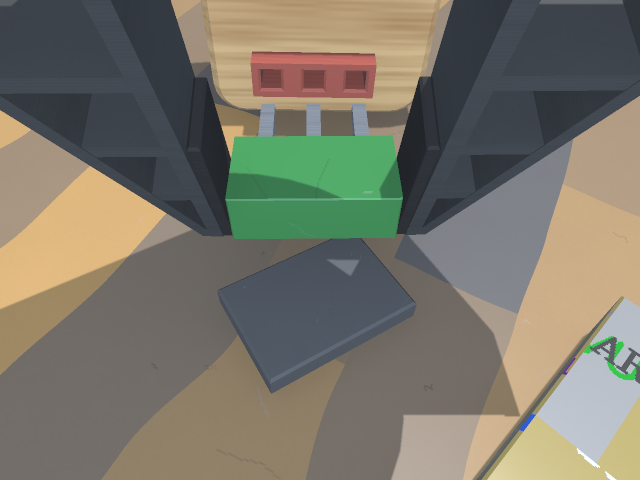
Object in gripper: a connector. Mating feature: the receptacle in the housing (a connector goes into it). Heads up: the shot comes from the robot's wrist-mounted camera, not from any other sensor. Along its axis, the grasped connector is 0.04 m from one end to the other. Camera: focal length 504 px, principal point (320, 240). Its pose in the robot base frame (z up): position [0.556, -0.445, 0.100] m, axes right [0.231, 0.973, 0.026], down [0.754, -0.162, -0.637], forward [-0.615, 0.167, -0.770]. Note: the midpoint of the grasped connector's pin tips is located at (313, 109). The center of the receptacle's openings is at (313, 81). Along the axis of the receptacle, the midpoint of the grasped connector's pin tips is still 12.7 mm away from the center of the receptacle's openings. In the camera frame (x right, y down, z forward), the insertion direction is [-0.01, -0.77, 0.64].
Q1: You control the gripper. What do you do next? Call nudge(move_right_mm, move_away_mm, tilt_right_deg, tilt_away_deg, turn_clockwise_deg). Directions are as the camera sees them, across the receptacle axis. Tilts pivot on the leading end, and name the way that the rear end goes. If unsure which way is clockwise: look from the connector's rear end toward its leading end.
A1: nudge(0.0, -0.4, 0, 0, 1)
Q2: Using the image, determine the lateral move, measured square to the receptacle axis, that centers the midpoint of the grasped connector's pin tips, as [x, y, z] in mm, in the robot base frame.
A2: [0.0, 0.0, 0.4]
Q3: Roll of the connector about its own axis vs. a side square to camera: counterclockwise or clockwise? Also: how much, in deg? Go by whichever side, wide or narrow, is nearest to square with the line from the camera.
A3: 0°
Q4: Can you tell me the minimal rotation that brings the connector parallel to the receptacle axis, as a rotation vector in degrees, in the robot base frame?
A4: [0, 0, 0]
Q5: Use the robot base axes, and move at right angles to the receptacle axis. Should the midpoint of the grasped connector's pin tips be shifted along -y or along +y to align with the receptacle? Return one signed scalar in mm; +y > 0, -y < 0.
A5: 0.0
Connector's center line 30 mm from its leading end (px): (314, 188)
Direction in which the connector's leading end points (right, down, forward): [-0.01, -0.77, 0.64]
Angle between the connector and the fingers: 72°
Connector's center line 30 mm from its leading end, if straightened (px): (314, 188)
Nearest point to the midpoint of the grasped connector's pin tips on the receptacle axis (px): (313, 108)
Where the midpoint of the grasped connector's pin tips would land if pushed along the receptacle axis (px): (313, 82)
